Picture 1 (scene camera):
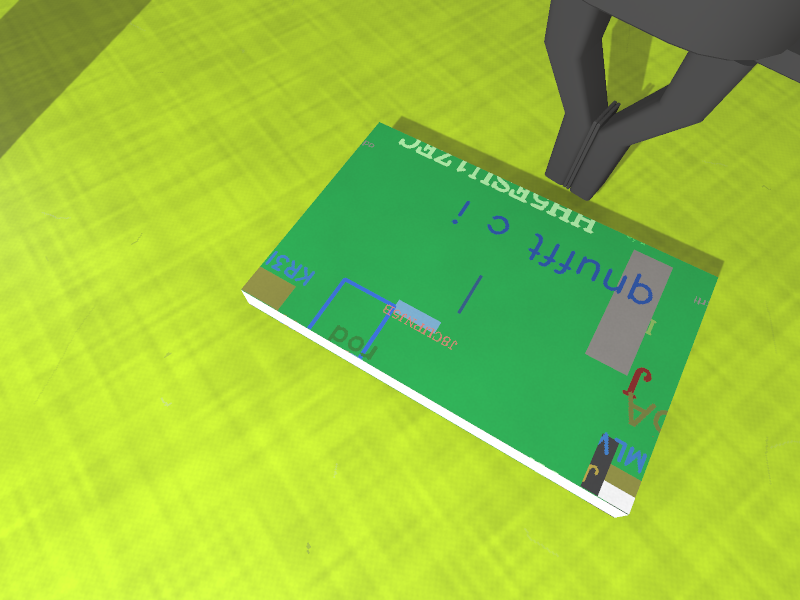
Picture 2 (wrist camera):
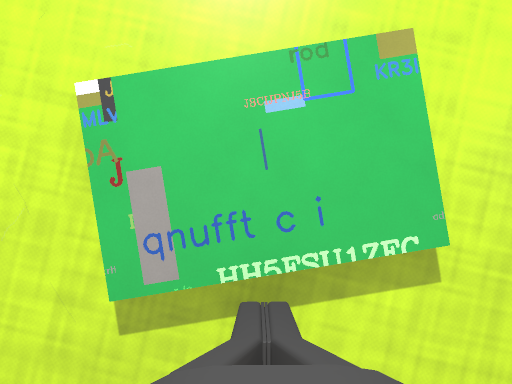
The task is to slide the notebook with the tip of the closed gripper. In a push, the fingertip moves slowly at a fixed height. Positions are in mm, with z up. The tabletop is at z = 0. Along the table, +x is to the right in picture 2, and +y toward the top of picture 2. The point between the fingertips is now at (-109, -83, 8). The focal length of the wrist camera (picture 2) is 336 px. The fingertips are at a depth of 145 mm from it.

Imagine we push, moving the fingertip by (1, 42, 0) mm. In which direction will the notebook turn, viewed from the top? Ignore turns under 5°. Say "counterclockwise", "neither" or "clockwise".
neither

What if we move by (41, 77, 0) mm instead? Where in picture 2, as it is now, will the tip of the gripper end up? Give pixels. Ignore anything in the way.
(357, 140)

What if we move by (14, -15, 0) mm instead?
(296, 354)

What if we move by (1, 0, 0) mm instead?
(267, 319)

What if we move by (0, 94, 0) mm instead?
(264, 102)
